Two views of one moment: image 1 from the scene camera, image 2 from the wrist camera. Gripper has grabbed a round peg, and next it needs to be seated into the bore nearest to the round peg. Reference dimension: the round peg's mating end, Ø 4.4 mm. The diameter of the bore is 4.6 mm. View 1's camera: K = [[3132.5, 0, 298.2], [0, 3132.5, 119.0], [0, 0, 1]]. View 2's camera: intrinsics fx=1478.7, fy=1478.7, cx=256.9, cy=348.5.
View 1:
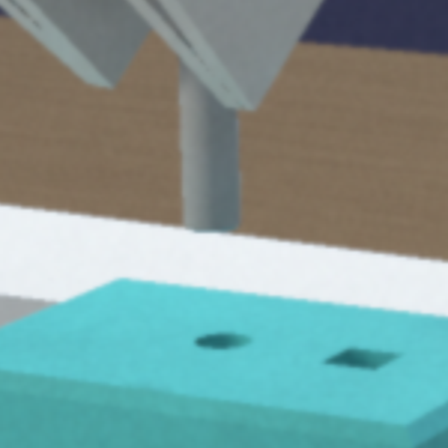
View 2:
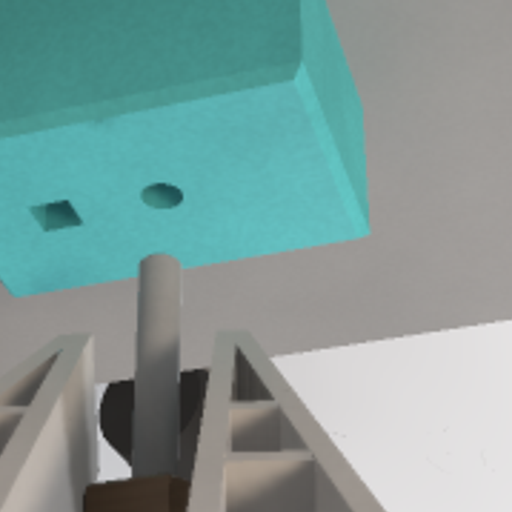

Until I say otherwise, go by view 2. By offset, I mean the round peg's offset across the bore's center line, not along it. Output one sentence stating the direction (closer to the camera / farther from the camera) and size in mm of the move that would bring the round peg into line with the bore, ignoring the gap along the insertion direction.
Move it 1 mm farther from the camera.
